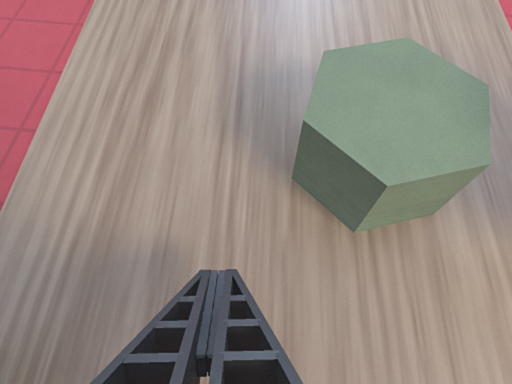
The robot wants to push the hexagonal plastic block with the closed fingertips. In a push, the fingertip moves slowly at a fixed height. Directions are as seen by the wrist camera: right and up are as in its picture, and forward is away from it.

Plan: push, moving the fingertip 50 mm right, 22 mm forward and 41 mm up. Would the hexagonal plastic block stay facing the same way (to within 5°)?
Yes
